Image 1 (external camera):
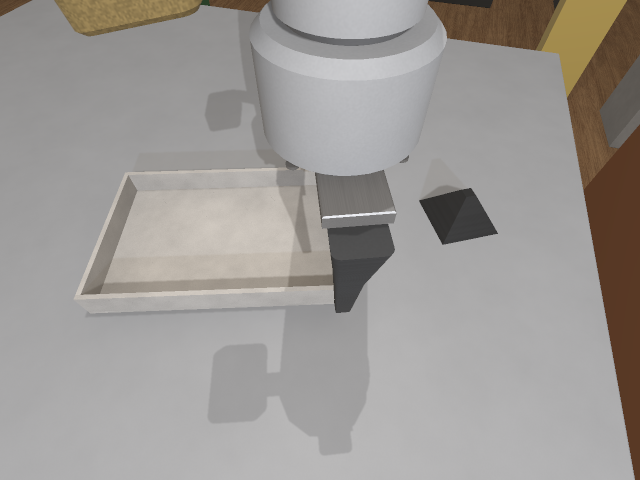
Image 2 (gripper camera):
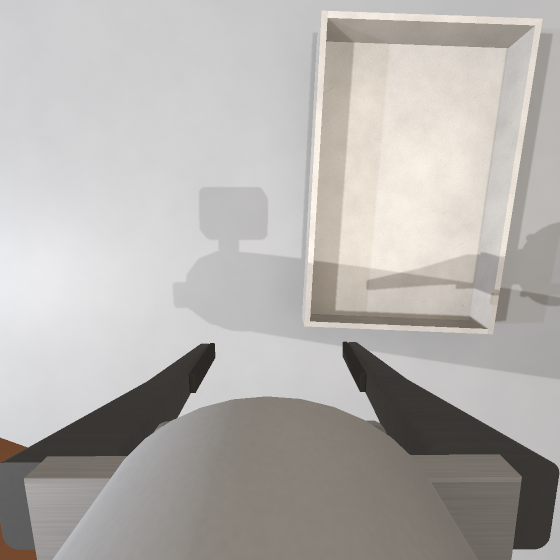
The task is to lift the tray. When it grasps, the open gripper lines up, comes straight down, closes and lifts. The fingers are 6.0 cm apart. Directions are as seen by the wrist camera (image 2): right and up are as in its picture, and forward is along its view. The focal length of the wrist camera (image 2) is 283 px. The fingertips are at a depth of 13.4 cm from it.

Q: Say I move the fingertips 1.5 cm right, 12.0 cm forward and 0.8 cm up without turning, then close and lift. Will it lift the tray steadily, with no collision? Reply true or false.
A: false

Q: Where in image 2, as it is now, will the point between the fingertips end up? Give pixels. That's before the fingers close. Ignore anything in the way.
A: [295, 308]

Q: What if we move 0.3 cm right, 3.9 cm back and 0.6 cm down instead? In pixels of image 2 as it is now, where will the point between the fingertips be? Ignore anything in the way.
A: [288, 395]

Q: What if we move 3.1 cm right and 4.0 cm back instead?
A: [372, 379]
